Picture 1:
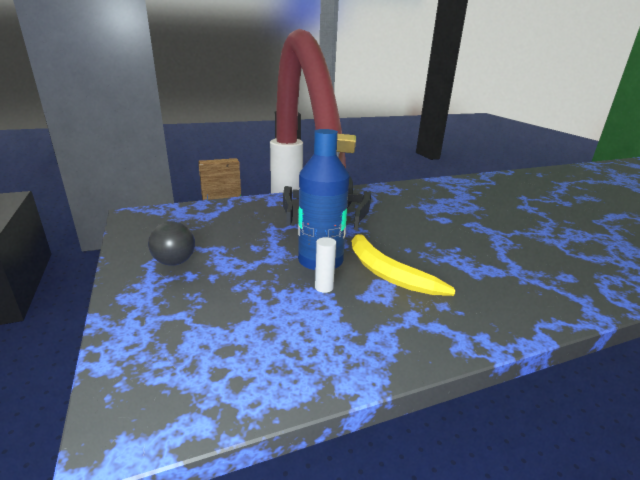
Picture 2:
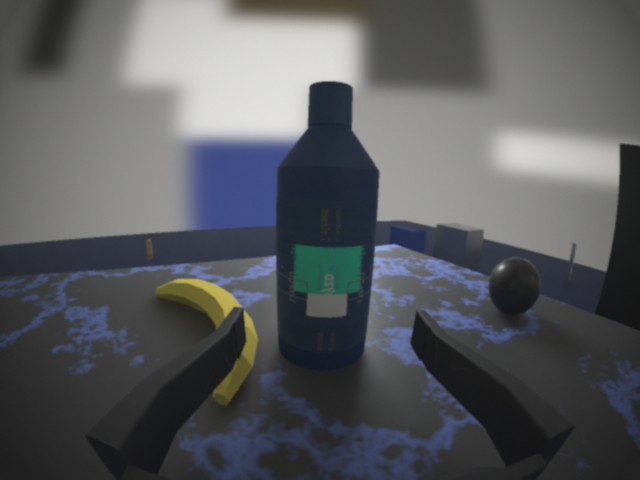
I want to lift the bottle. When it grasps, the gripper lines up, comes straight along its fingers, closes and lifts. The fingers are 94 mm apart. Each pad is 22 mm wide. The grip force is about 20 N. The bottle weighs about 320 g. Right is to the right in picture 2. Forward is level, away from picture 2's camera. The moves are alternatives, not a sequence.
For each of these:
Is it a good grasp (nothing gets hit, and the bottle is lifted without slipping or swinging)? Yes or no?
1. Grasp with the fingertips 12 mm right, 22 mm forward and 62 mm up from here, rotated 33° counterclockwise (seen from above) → No
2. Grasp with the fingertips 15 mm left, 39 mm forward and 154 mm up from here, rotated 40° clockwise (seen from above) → No
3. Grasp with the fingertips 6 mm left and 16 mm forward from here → No
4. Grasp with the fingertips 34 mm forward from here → Yes
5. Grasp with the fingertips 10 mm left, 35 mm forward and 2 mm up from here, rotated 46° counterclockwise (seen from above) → Yes
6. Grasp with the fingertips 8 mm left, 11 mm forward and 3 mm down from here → No
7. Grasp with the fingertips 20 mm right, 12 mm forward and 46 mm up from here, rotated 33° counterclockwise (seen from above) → No
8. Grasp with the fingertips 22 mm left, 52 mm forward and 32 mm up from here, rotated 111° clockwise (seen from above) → No
